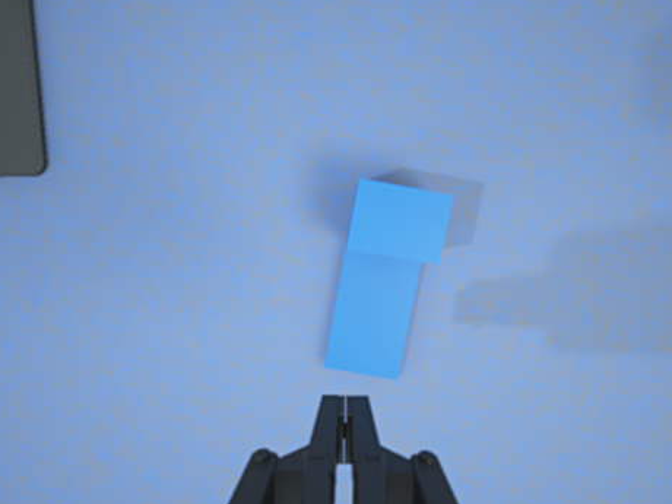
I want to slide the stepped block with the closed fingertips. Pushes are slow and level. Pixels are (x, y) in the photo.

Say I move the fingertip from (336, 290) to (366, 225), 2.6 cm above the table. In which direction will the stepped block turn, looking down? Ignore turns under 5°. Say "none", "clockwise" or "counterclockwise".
clockwise
